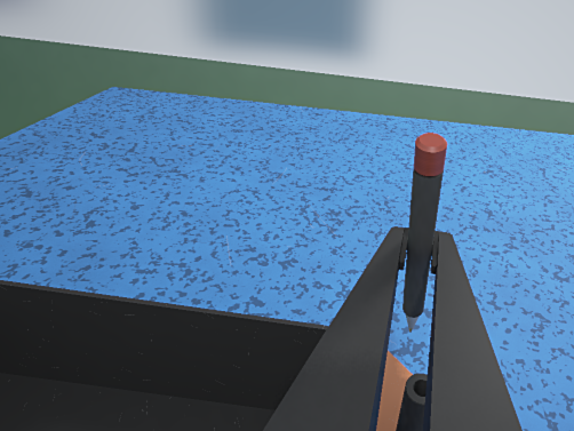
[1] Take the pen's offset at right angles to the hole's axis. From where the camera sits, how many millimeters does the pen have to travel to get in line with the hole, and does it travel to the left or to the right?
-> 10.7 mm, to the right
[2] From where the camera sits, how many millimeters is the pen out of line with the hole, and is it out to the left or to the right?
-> 10.7 mm, to the left
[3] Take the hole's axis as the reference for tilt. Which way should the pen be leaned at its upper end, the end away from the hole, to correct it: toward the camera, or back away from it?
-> Back away from it
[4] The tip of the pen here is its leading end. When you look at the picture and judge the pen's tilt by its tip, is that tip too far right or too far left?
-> The tip is too far right.
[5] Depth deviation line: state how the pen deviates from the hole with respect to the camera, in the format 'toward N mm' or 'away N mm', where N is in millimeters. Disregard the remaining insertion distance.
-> toward 5.7 mm
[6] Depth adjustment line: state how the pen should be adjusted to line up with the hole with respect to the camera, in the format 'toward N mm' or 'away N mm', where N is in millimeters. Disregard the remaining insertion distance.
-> away 5.7 mm
